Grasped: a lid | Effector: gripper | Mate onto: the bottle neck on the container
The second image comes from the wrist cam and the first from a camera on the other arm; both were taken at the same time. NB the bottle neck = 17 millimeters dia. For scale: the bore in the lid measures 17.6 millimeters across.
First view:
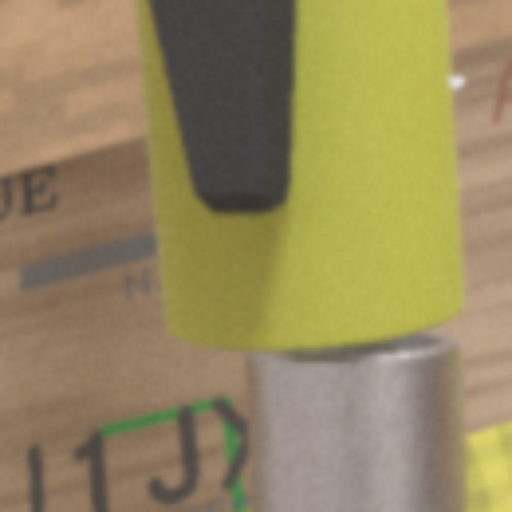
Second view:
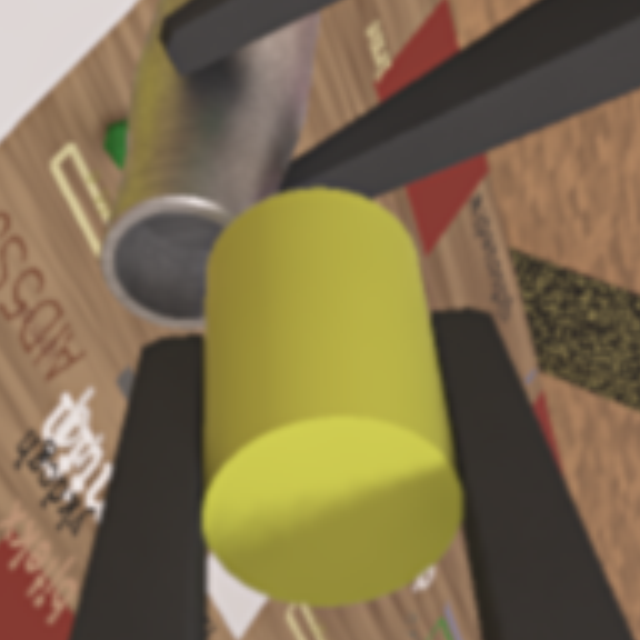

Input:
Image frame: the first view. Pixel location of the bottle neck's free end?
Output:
[353, 343]

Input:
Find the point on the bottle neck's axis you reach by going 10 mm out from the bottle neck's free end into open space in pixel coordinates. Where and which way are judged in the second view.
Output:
[166, 331]

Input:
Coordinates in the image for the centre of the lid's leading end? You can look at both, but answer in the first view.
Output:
[315, 316]

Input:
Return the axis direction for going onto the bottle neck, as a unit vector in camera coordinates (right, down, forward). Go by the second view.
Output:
[0.04, -0.48, 0.87]

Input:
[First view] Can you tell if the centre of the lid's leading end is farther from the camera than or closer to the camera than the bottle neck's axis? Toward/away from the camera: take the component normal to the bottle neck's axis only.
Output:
Closer

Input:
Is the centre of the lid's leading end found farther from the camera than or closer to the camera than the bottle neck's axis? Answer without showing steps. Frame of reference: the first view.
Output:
Closer

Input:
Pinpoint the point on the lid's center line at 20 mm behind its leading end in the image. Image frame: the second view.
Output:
[325, 416]

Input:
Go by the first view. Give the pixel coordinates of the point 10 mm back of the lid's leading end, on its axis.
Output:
[304, 174]

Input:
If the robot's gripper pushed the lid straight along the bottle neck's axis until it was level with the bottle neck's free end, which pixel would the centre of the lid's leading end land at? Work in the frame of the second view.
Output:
[315, 252]

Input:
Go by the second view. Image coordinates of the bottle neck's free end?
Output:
[180, 266]

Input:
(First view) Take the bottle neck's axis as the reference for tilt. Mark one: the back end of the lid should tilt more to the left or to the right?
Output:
right

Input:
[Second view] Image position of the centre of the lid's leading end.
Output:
[312, 275]

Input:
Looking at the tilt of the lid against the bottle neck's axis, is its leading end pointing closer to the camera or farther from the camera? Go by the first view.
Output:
Farther

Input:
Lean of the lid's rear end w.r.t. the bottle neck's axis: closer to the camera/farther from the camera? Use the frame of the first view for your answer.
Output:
Closer

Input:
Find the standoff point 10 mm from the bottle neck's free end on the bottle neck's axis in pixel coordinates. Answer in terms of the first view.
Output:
[348, 215]

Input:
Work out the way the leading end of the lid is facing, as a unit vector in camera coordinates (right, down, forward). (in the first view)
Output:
[0.07, 0.98, 0.19]

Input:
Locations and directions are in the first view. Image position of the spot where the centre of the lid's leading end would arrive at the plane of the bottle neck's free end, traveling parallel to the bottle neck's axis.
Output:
[317, 367]

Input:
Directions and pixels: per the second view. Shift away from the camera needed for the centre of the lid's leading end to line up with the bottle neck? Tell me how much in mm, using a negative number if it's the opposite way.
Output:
5

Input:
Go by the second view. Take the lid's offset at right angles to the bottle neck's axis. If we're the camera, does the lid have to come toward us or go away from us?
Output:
away from us
